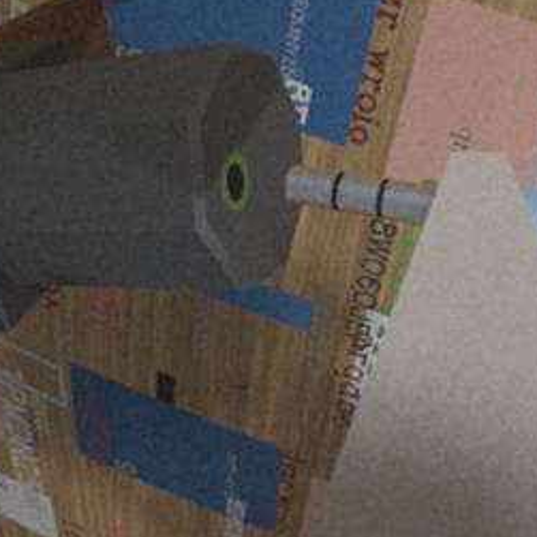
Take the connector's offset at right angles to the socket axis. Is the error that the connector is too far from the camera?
No
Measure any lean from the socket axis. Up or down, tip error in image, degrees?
Up 11°
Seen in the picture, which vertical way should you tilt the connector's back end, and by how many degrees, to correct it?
Up, 11°
